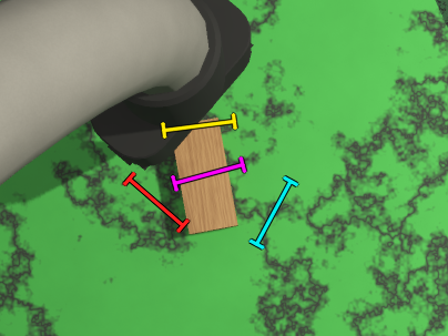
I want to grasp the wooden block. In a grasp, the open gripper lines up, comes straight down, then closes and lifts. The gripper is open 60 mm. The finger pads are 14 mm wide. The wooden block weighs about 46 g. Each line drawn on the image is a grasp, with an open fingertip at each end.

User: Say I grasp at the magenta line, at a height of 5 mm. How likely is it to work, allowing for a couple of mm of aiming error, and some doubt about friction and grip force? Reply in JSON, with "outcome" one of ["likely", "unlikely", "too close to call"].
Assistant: {"outcome": "likely"}
